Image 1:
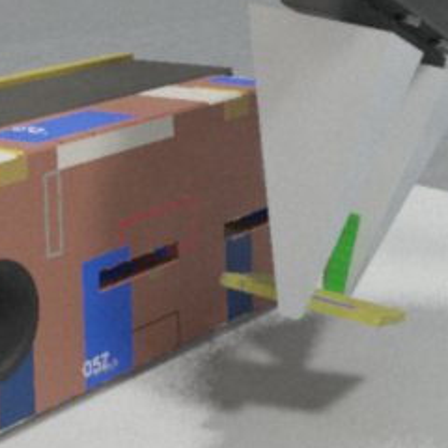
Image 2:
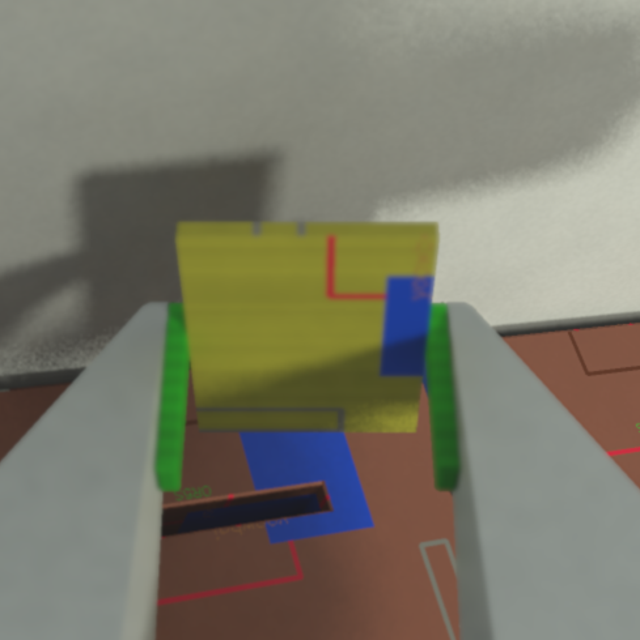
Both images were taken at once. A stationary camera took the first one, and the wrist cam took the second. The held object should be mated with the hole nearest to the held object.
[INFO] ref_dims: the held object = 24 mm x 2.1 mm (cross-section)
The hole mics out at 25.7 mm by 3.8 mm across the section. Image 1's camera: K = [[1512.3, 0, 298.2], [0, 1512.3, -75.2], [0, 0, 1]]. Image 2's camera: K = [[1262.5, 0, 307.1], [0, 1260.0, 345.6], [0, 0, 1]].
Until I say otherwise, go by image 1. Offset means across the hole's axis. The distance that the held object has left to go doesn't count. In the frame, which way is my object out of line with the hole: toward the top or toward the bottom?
top
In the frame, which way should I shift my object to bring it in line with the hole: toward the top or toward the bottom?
bottom
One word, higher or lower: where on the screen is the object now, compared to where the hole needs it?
higher
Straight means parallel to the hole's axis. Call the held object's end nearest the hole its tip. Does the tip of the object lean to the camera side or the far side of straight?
It leans to the camera side, by 17.3°.
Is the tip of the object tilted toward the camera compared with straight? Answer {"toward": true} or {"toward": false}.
{"toward": true}
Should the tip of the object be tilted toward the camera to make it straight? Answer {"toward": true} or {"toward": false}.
{"toward": false}
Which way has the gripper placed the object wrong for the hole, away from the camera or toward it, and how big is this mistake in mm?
Toward the camera, 2 mm.
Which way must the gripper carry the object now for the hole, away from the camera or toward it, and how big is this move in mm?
Away from the camera, 2 mm.
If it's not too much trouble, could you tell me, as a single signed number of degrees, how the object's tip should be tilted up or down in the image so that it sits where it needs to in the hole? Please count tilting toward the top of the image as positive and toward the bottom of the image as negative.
-4.5°
